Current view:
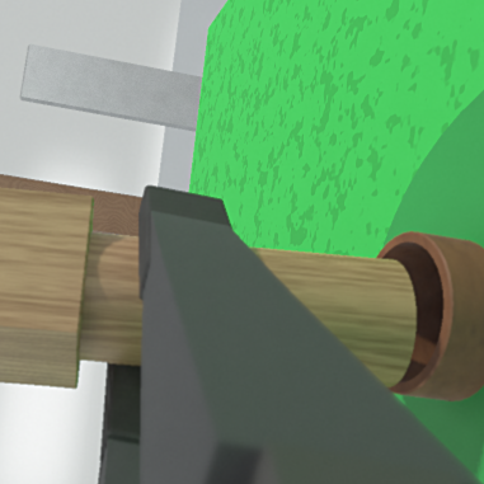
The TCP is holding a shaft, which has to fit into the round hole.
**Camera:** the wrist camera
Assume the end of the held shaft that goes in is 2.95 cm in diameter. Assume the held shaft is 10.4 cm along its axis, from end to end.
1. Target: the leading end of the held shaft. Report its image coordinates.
(387, 322)
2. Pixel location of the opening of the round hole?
(399, 311)
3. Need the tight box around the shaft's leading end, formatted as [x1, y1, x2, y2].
[363, 260, 416, 386]
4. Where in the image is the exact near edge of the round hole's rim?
(443, 316)
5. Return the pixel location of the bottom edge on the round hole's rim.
(392, 381)
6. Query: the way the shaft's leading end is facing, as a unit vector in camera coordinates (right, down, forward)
[1.00, 0.09, 0.02]
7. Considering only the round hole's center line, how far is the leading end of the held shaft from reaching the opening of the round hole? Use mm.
4 mm
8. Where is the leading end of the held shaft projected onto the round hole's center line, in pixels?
(382, 308)
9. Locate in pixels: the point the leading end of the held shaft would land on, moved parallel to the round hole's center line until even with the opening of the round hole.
(405, 325)
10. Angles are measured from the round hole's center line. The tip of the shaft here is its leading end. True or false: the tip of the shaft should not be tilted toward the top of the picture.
True
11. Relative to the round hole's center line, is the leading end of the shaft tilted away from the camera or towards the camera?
towards
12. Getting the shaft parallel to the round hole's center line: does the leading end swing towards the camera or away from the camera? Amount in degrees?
away, 8°
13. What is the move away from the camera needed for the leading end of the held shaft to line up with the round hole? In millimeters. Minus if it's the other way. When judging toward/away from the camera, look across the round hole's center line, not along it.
3
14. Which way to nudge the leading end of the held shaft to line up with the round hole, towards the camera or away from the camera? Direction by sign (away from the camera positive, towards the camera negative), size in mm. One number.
3
